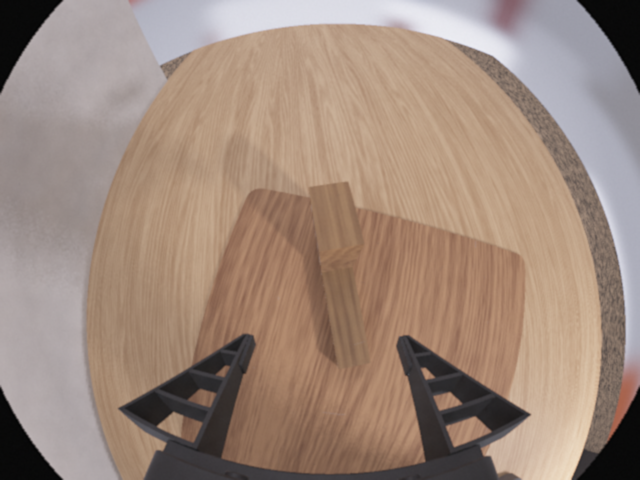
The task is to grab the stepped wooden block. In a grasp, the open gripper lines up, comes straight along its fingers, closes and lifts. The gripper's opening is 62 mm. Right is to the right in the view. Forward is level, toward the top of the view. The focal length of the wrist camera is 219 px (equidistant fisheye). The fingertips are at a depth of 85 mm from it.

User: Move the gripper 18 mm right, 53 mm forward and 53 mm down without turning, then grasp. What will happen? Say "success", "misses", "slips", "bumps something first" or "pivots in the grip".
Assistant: success

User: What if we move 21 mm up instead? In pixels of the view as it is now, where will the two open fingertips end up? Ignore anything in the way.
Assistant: (237, 344) and (414, 346)

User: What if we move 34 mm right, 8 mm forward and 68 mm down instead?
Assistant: (330, 320) and (411, 317)

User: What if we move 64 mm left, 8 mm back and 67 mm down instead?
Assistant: (206, 332) and (280, 341)

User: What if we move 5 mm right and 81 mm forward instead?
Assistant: (276, 178) and (390, 179)

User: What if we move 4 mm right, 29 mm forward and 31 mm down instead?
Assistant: (280, 285) and (385, 285)

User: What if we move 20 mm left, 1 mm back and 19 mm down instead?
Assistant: (231, 334) and (347, 341)

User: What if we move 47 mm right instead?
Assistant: (362, 341) and (480, 326)

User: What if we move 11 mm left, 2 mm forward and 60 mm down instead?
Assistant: (267, 327) and (355, 330)
